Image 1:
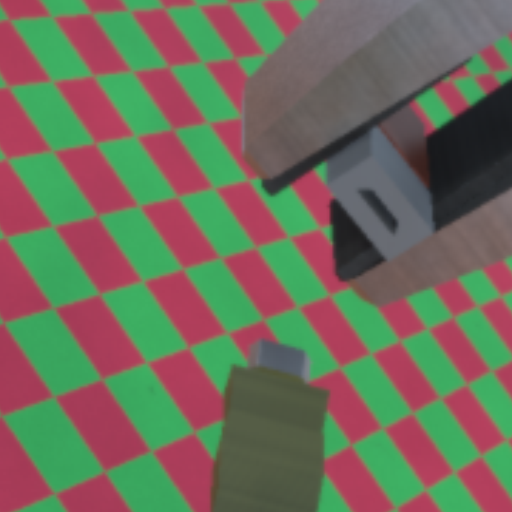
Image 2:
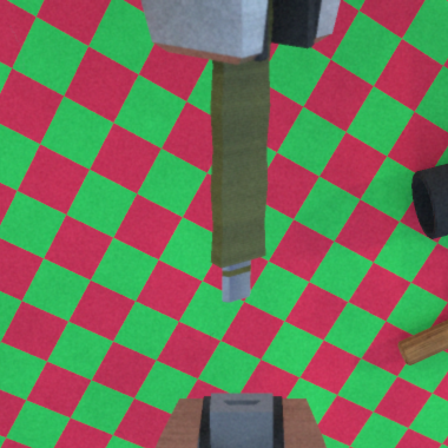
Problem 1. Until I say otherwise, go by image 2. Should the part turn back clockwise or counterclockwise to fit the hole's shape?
clockwise

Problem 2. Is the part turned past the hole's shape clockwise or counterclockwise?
counterclockwise

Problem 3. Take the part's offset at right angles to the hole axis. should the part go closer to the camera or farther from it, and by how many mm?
closer to the camera, 11 mm

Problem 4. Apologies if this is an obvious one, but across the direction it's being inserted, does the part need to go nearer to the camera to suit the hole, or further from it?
nearer
